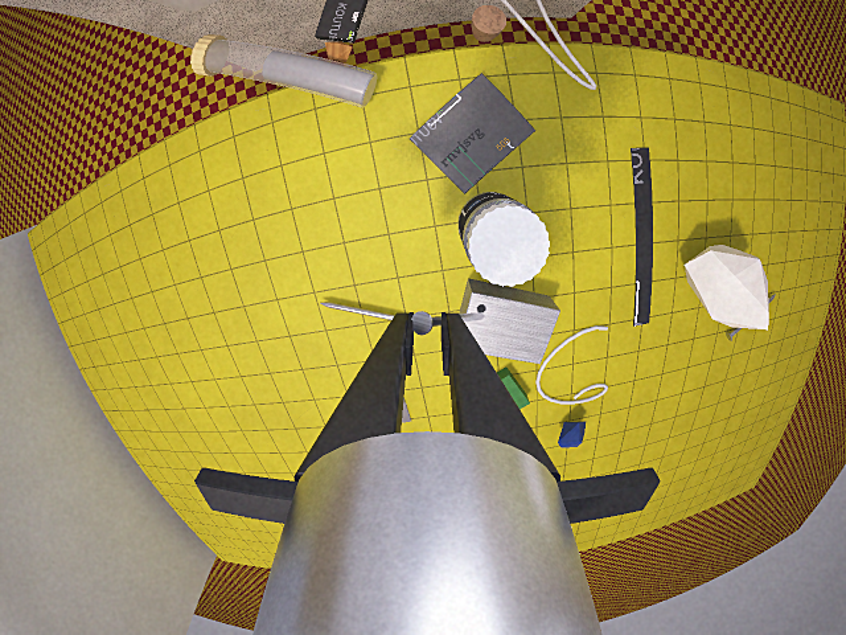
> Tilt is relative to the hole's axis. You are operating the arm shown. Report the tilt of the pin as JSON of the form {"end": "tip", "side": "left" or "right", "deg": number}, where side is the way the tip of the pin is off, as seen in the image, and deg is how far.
{"end": "tip", "side": "right", "deg": 19.8}
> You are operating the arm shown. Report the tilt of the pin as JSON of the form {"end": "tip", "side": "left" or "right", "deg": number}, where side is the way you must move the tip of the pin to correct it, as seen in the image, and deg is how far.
{"end": "tip", "side": "left", "deg": 19.8}
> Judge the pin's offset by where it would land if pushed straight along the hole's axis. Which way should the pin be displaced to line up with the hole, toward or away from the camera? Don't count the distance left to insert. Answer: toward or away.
away
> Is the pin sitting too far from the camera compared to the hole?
No
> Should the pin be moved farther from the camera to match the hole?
Yes
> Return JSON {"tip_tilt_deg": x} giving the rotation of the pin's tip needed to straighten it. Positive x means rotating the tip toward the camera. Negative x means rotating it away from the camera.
{"tip_tilt_deg": 29.7}
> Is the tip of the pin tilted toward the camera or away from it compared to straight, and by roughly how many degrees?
Away from the camera, 29.7°
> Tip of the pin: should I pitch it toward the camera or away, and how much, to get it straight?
Toward, 29.7°
